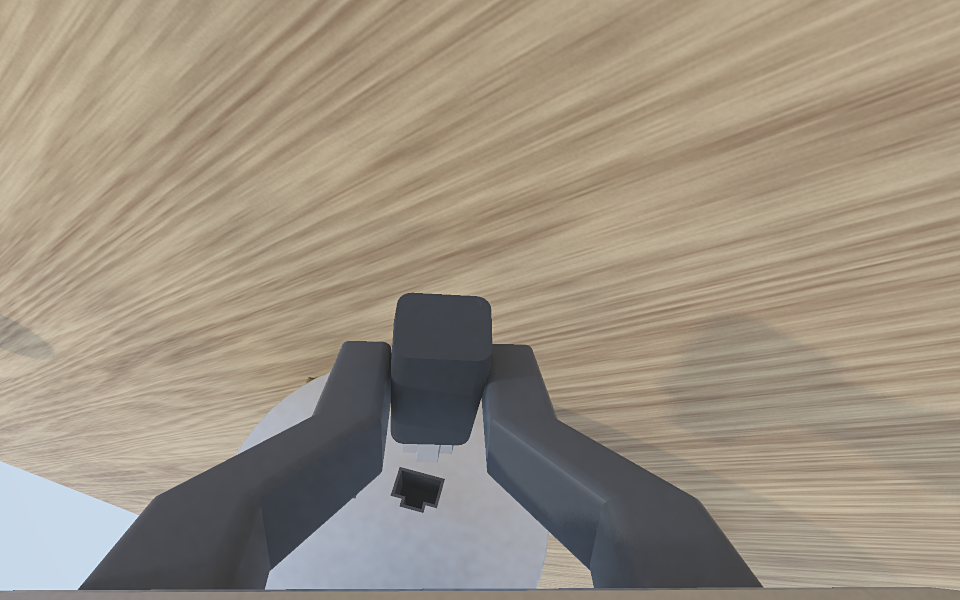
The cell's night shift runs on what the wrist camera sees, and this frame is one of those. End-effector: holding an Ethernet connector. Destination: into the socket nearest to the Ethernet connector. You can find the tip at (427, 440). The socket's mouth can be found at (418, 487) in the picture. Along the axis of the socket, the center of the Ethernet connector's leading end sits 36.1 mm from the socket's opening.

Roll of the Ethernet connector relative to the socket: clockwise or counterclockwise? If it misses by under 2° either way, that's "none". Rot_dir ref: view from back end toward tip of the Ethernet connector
counterclockwise

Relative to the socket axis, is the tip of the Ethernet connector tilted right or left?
left

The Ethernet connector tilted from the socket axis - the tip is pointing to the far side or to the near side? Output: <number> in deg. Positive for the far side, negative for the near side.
-0.5

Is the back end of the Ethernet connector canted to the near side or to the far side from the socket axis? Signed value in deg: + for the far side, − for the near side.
0.5

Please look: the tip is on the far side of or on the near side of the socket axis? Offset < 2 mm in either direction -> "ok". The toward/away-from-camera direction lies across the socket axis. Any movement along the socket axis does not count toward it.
ok

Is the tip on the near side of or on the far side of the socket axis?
far side

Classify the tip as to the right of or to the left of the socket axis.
right

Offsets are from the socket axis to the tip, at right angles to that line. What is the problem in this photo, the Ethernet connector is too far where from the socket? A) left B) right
B
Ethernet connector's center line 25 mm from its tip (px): (433, 397)
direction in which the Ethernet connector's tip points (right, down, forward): [-0.12, 0.53, 0.84]
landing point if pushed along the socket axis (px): (426, 483)
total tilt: 2.3°
